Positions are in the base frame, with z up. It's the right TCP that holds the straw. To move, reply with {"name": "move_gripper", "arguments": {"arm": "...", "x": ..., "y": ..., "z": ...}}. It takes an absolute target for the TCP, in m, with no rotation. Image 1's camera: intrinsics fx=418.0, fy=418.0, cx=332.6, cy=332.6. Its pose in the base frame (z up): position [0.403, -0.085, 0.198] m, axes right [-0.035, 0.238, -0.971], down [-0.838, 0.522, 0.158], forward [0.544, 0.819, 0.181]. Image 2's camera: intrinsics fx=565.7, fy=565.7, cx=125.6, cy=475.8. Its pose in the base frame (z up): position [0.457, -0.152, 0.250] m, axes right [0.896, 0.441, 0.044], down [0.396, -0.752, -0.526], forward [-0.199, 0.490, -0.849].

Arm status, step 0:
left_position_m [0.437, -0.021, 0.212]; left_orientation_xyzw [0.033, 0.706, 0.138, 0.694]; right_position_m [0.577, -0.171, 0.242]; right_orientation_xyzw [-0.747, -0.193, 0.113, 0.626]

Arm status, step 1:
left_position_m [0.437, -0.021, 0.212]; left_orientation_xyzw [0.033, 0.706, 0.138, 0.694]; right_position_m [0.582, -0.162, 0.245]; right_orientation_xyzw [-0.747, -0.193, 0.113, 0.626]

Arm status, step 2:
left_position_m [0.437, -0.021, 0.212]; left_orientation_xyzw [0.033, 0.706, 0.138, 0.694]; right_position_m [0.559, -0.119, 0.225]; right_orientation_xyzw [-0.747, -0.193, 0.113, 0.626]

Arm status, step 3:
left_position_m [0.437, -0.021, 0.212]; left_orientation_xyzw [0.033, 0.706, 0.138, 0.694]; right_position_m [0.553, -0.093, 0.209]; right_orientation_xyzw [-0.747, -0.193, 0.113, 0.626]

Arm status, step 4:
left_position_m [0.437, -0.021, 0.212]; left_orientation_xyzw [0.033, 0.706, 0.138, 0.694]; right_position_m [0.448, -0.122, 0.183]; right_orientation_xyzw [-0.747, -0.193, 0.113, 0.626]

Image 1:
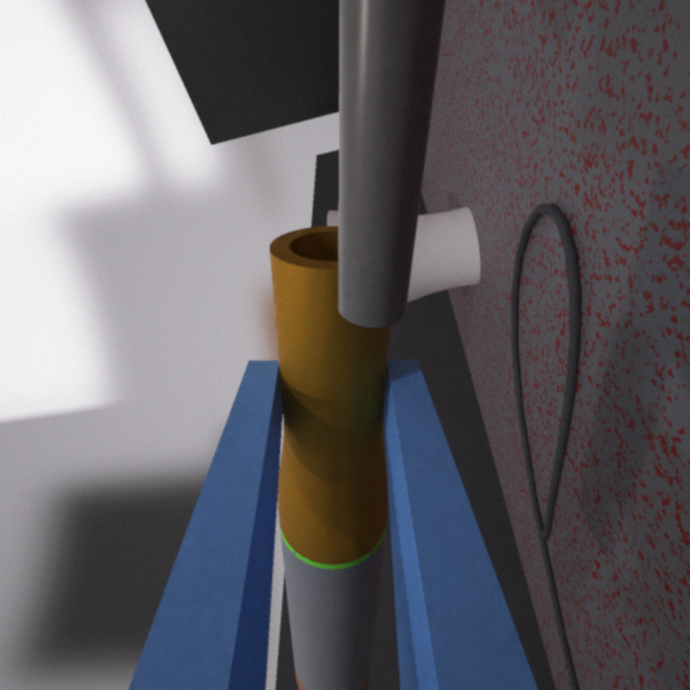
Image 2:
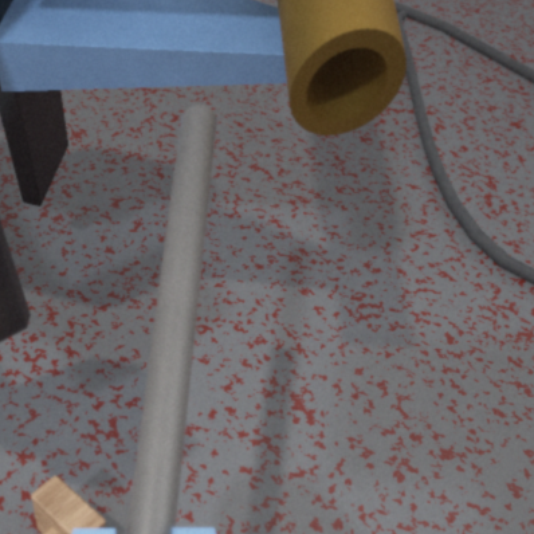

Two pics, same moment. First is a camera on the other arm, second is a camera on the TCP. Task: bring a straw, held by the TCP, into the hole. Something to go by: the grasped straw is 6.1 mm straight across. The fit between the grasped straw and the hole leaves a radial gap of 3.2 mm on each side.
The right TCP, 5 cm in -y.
{"name": "move_gripper", "arguments": {"arm": "right", "x": 0.448, "y": -0.172, "z": 0.183}}

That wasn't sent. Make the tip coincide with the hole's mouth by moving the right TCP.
{"name": "move_gripper", "arguments": {"arm": "right", "x": 0.469, "y": -0.110, "z": 0.189}}

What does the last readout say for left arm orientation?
[0.033, 0.706, 0.138, 0.694]
